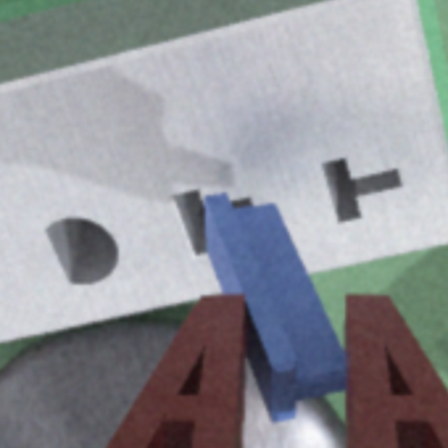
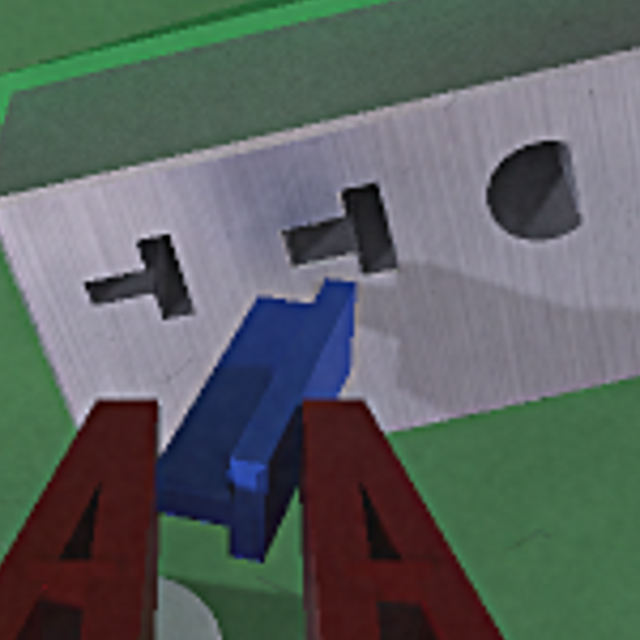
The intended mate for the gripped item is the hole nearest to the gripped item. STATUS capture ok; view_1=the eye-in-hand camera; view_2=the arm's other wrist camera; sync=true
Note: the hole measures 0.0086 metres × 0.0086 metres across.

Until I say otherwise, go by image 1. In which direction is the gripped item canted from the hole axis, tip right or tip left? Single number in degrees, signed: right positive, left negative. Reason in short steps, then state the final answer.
Tip at (239, 216)
20 mm back along its center line: (290, 337)
If it were straight, that would be at (231, 323)
The difference has a component of 60.2 px right
At about 10.2 px/mm, that's 60.2 / 10.2 = 5.9 mm
Its rear end leans asin(5.9 / 20) = 17° that way, so its tip points left
So: -17
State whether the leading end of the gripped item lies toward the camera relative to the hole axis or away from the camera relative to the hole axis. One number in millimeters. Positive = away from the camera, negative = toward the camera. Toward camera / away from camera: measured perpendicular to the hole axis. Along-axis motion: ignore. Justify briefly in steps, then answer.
Image 1: tip at (239, 216), hole at (219, 219)
Image 2: tip at (307, 316), hole at (337, 239)
Let g be the gap along the axis, d the offset away from image 1's camera, and s the offset to the right in image 1
s ≈ 2.3 mm
In image 1 it looks -0.6 mm out along the axis: 0.53 g + 0.85 d - 0.01 s = -0.6
In image 2 it looks 5.8 mm out along the axis: 0.54 g - 0.82 d - 0.19 s = 5.8
Solving: g = 5.4 mm, d = -4.0 mm
So: -4.0
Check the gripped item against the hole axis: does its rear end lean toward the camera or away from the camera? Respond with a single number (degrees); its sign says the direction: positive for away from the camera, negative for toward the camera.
+5
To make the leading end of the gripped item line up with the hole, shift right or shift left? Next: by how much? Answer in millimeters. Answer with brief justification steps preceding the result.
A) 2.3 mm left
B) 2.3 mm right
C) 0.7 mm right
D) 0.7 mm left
Tip at (239, 216), hole at (219, 219)
Gap along the axis ≈ 5.5 mm
Pushed straight in, it lands at (241, 190)
Its miss has a component of 19.7 px right
Scale that way ≈ 8.74 px/mm
Offset = 19.7 / 8.74 = 2.3 mm
So: A
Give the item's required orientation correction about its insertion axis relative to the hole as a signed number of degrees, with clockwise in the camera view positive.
-15°
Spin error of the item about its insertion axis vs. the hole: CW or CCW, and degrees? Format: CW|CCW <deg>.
CW 15
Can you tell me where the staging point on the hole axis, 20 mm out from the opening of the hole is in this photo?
(209, 321)
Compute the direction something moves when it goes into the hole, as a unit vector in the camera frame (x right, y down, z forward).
[0.00, -0.60, 0.80]
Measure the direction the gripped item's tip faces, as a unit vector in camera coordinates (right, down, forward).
[-0.28, -0.67, 0.69]
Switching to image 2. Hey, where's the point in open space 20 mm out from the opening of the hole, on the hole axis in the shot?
(354, 391)
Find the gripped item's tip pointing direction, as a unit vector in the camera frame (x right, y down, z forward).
[0.28, -0.35, 0.89]
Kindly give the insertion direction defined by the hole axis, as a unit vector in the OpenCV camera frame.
[0.00, -0.48, 0.88]
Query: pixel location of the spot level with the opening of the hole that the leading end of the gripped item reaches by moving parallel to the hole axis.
(304, 277)
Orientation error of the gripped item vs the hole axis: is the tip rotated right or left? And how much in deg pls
right, 16 deg
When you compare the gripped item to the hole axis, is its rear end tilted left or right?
left
